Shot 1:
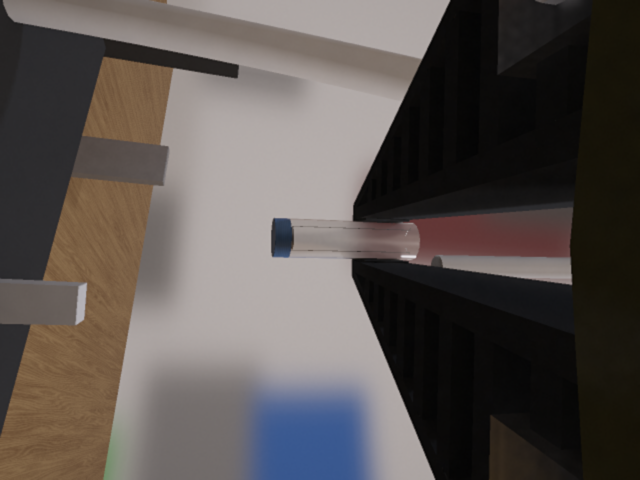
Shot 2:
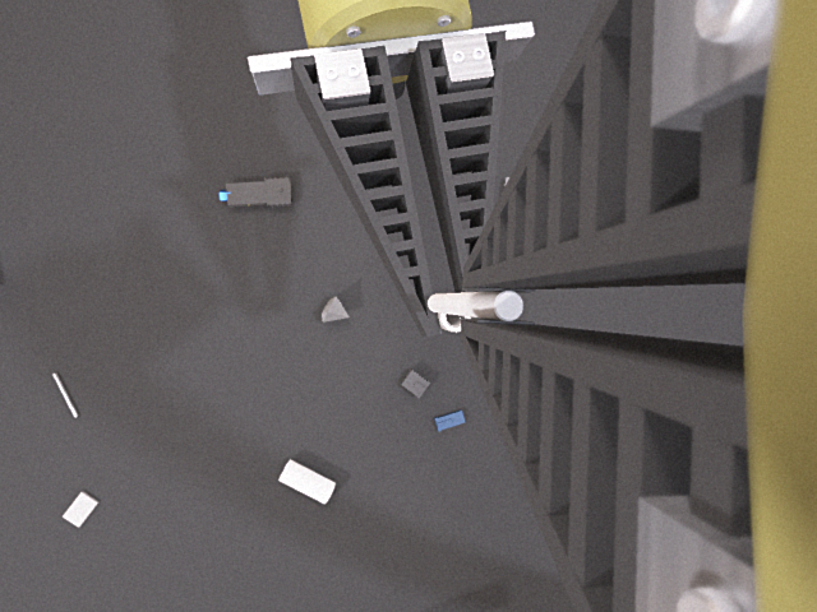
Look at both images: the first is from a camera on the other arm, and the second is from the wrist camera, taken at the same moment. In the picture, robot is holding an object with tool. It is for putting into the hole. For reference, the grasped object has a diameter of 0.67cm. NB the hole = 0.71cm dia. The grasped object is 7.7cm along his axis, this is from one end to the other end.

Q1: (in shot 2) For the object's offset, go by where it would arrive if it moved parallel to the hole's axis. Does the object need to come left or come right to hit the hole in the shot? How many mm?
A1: Right, 8.4 mm

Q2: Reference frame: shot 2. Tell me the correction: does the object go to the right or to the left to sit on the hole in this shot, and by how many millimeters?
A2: To the right, 8.4 millimeters

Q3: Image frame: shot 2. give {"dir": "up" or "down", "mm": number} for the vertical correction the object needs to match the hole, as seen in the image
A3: {"dir": "down", "mm": 5.1}
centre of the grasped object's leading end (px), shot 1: (435, 266)
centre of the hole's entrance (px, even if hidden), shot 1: (411, 241)
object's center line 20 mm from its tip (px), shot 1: (494, 267)
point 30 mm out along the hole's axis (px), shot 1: (495, 243)
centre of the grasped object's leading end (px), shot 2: (436, 303)
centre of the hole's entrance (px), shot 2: (455, 316)
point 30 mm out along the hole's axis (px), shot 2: (478, 319)
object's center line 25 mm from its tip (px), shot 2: (452, 303)
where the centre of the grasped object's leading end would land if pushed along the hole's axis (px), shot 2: (433, 303)
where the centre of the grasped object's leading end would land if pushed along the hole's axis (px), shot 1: (420, 266)

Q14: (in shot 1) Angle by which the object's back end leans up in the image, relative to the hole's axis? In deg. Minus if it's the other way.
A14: 0
